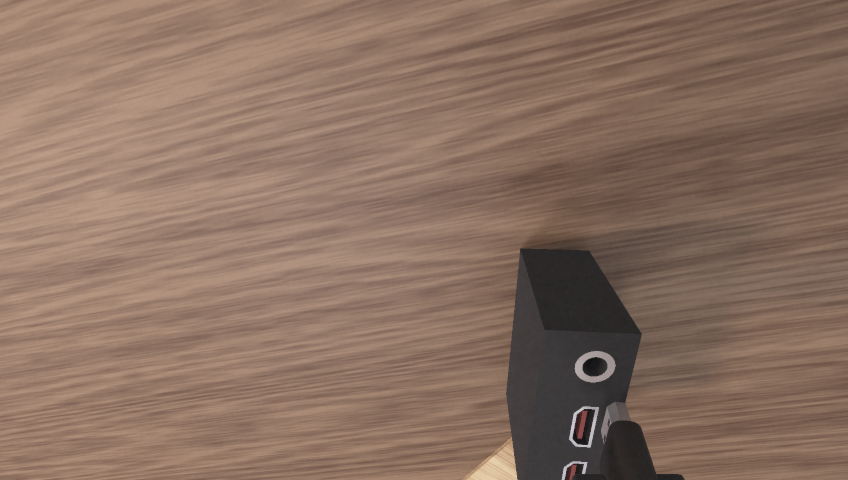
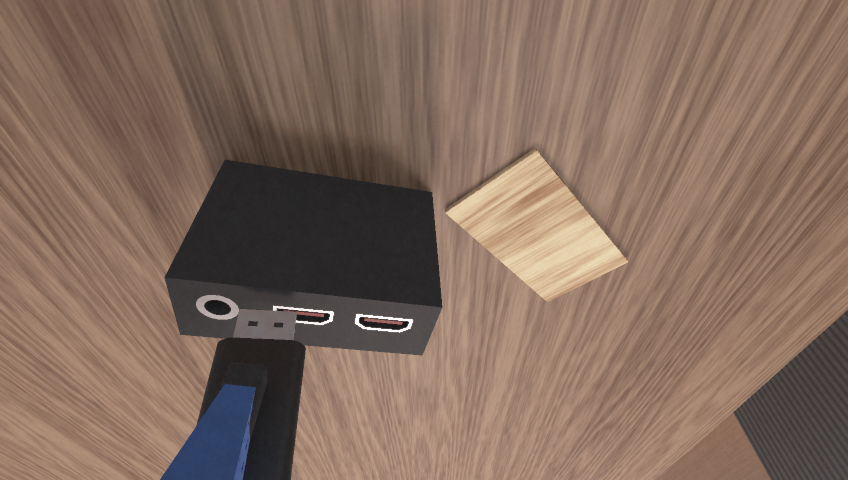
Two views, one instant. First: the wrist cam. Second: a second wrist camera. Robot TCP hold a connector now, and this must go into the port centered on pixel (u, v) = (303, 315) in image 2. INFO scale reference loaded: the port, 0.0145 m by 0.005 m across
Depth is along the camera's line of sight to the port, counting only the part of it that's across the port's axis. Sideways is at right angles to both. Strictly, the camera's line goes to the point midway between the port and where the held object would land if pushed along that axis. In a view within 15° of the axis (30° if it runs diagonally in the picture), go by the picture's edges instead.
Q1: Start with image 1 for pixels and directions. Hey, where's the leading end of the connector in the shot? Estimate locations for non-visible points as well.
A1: (612, 419)
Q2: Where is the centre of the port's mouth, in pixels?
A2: (583, 427)
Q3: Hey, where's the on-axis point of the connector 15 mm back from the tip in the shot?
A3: (624, 466)
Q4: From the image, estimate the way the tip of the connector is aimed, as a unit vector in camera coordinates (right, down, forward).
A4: [0.17, -0.44, 0.88]
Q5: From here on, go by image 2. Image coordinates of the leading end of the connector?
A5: (268, 314)
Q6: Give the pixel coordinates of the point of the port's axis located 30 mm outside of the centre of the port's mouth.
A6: (282, 421)
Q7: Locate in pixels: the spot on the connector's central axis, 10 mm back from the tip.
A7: (262, 349)
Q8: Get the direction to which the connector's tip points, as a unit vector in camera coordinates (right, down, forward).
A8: [-0.07, -0.77, 0.64]
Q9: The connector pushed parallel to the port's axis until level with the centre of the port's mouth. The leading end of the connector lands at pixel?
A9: (272, 300)
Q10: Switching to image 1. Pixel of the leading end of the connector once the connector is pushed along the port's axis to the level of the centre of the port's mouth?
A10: (607, 407)
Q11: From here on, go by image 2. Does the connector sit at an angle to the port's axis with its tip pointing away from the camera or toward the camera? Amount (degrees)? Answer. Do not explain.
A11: Toward, 5°
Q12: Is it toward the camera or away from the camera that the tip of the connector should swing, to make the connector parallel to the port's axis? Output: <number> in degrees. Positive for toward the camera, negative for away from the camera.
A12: -5
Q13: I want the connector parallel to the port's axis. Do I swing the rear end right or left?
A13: Left
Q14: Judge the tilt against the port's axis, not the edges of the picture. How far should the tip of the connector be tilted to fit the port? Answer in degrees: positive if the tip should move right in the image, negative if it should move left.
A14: +3°
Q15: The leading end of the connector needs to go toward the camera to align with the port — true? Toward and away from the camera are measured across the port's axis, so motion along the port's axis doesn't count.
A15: No
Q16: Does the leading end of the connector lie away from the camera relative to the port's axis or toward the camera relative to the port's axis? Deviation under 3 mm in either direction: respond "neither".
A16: Toward
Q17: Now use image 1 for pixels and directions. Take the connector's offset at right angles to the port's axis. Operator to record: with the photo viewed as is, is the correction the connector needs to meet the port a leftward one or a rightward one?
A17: Leftward
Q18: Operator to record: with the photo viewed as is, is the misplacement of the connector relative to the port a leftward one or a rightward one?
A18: Rightward
